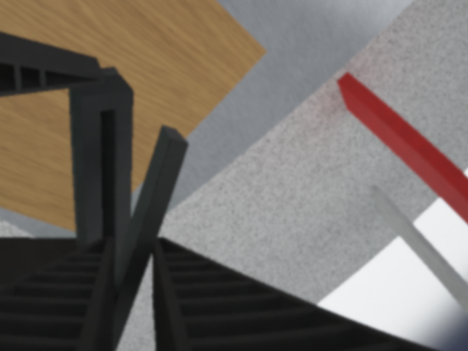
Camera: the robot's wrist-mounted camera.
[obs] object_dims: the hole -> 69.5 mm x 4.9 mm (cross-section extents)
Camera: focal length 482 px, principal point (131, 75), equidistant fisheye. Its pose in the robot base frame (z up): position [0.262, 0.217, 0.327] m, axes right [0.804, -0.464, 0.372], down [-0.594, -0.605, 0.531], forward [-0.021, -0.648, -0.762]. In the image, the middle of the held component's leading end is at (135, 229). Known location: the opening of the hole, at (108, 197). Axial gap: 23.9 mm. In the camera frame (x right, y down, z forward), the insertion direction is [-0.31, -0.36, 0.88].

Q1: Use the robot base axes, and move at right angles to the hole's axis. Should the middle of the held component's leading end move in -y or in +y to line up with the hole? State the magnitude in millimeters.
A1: -y, 2.0 mm
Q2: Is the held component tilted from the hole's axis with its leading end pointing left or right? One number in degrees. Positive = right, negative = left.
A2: 8
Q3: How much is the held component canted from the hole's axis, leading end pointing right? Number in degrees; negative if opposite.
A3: 8
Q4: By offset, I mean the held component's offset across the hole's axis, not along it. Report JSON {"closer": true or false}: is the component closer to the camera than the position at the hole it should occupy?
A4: {"closer": true}
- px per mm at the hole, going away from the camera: 2.1
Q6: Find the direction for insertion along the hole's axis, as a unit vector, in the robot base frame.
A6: [-0.05, -0.20, -0.98]
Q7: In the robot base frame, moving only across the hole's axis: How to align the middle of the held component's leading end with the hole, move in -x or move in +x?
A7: -x
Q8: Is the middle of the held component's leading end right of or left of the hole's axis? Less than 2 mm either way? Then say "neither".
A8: right
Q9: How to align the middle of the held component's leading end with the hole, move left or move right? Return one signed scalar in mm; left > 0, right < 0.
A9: 3.1
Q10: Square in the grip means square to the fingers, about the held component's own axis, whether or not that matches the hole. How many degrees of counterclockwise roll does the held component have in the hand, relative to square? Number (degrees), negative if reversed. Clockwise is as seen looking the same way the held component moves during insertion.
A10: -18
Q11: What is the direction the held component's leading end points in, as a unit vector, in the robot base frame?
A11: [-0.02, -0.65, -0.76]
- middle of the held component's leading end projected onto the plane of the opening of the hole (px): (113, 187)
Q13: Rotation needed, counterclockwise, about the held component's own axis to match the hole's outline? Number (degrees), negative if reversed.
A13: 20
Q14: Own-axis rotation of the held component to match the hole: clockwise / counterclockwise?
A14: counterclockwise
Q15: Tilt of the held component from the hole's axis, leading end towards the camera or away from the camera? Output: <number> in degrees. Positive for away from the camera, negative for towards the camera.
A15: 28
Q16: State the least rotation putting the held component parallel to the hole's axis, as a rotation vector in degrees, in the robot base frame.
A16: [29, 1, -2]
